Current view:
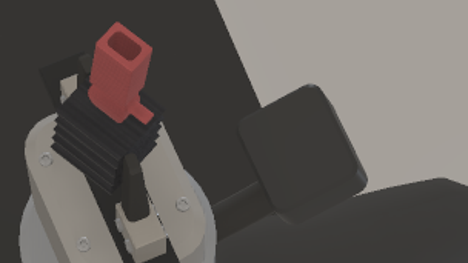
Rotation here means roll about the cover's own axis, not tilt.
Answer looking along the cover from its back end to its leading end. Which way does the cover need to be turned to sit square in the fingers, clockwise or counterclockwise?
Counterclockwise
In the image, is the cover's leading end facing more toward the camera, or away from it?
Toward
